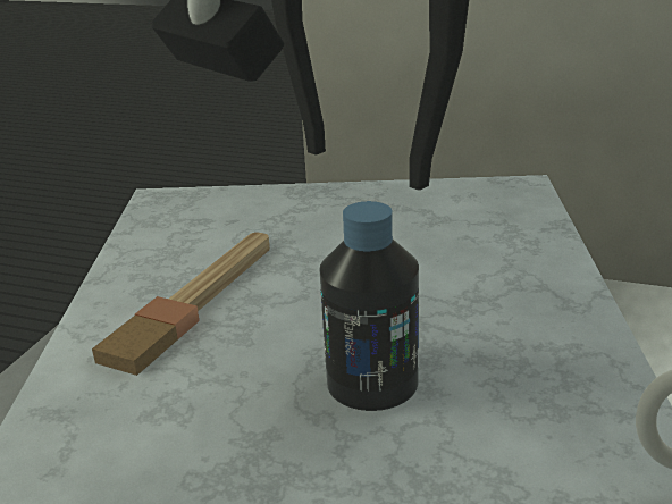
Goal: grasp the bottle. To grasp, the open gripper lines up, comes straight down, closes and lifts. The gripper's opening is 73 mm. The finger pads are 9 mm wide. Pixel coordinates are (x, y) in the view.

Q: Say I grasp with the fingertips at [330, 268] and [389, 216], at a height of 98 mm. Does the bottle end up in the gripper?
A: Yes.
